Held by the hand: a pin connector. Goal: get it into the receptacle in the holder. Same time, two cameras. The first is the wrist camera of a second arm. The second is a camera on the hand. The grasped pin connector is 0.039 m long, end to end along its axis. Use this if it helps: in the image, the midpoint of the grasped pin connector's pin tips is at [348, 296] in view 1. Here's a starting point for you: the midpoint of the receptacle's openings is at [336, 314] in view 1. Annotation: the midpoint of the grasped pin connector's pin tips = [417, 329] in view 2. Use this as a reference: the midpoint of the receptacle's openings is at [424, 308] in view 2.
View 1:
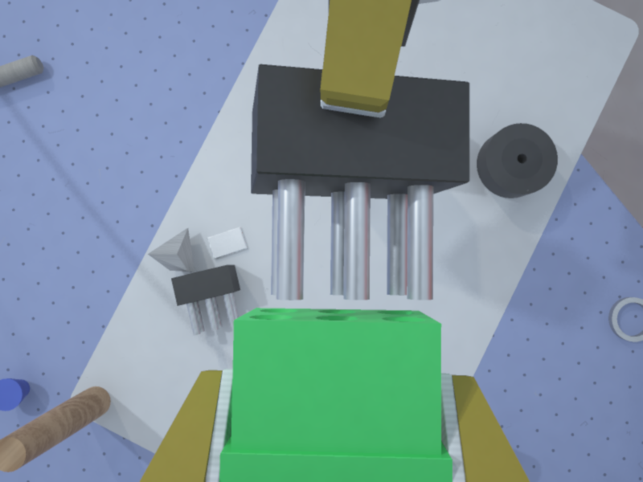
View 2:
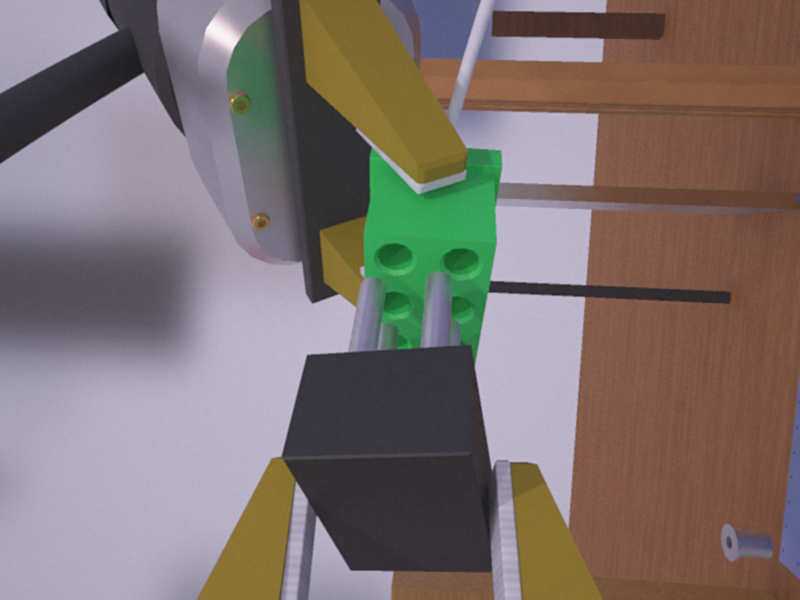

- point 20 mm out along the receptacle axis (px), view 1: [338, 211]
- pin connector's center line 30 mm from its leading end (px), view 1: [350, 141]
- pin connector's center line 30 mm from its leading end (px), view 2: [404, 468]
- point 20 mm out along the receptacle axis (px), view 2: [418, 391]
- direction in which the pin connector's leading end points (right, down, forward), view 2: [0.09, -0.71, 0.70]
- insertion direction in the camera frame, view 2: [0.08, -0.71, 0.70]
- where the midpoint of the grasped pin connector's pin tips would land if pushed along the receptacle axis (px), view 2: [418, 315]
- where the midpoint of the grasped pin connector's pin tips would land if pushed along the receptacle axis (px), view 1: [348, 315]
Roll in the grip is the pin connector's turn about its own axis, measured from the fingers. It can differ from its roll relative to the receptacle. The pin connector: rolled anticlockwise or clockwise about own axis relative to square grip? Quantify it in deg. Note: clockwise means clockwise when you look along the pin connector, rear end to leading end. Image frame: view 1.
anticlockwise, 11°
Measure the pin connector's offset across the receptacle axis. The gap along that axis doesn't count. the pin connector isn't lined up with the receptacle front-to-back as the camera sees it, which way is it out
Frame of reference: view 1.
forward, toward the camera
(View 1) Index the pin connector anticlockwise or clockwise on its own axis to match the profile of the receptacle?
clockwise
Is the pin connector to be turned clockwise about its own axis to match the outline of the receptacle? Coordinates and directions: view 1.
yes
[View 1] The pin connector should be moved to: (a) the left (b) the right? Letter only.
a
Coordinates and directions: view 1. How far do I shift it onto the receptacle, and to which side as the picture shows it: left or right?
2.2 mm to the left
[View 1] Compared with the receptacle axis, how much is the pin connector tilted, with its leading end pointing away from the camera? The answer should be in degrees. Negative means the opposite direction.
0
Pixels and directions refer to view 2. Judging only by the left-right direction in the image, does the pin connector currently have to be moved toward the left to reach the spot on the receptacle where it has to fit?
No
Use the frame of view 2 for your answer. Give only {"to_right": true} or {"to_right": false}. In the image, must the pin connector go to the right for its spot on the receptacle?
{"to_right": true}
